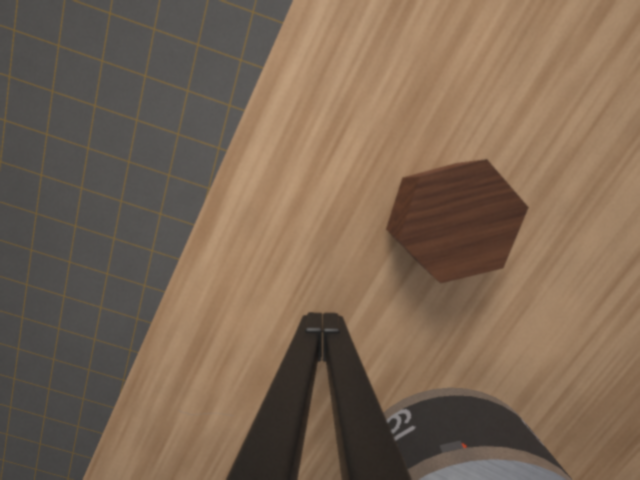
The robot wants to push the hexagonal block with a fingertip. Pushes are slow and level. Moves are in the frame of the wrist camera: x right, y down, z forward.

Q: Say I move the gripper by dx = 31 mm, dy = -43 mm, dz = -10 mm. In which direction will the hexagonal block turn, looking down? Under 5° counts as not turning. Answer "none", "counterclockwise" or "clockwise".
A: clockwise

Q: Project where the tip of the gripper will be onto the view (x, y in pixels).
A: [403, 222]

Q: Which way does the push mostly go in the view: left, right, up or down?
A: up

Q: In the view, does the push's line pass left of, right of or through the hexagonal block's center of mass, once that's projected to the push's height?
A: Left of it

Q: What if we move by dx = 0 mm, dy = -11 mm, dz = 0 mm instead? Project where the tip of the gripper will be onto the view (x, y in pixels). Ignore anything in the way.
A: [322, 300]

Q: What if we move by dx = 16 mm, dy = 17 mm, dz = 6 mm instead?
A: [357, 361]

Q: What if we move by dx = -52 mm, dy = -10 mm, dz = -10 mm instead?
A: [187, 308]
